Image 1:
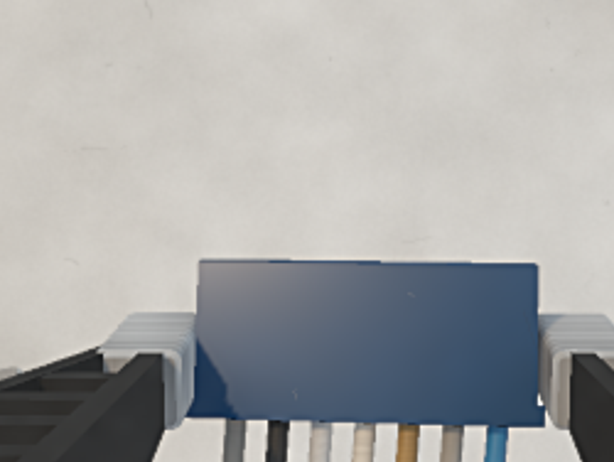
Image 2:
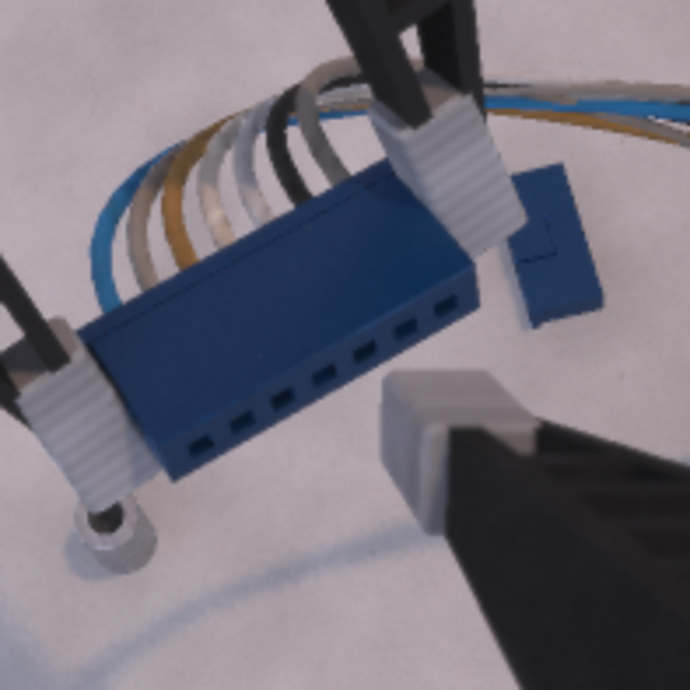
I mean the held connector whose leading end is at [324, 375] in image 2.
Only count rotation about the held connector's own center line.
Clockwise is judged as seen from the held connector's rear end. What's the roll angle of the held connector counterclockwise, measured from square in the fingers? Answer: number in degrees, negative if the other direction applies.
+6
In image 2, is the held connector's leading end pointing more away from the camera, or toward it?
toward
